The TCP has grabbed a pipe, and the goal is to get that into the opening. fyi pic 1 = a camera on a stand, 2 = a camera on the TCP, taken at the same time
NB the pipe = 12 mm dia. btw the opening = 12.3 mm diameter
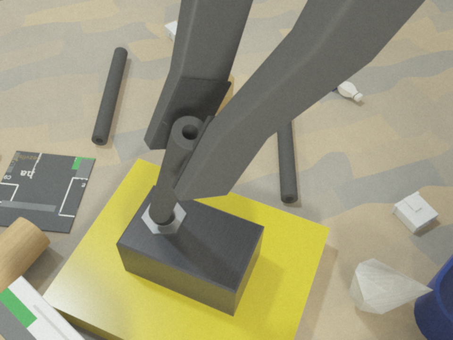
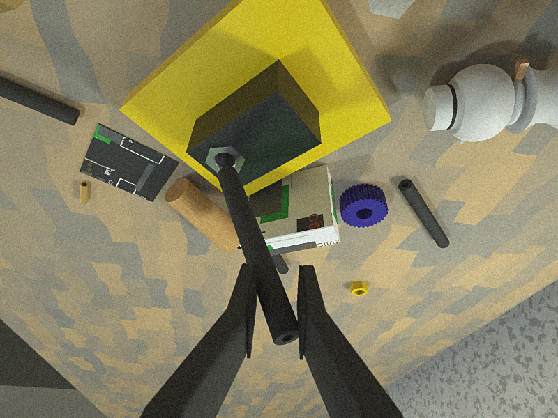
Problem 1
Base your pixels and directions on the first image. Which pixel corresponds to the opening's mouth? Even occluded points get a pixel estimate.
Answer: (163, 215)
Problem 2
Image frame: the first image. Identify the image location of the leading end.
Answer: (159, 211)
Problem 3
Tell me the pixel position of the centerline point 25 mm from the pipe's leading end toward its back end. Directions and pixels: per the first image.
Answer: (164, 199)
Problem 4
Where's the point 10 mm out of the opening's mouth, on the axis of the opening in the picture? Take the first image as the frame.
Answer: (162, 205)
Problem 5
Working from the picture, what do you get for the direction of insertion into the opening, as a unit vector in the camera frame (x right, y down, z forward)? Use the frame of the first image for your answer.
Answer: [-0.02, 0.60, 0.80]
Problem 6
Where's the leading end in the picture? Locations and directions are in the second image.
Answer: (227, 174)
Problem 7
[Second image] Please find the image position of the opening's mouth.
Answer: (225, 161)
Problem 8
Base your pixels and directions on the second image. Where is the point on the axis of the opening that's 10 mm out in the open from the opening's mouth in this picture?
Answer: (222, 172)
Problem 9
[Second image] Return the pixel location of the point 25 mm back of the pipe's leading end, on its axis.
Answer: (237, 203)
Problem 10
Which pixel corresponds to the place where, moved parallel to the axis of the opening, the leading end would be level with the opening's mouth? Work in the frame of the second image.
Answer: (228, 164)
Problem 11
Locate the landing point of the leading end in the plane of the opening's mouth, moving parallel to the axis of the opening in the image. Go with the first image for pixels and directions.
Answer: (161, 220)
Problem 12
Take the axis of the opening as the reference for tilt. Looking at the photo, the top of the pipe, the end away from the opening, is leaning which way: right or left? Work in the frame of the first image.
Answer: right
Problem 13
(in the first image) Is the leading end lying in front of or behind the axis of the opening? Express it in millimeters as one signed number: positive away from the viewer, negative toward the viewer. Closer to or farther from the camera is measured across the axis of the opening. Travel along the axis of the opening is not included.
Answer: -2.8
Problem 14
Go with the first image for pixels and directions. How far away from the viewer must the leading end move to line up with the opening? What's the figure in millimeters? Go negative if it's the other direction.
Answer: +2.8
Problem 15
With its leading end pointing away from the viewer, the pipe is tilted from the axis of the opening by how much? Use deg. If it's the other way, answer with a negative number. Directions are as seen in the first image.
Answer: +19
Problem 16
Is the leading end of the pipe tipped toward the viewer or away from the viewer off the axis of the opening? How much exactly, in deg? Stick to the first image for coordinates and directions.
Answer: Away, 19°
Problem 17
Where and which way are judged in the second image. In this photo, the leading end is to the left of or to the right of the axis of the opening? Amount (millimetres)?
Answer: Right, 2.7 mm
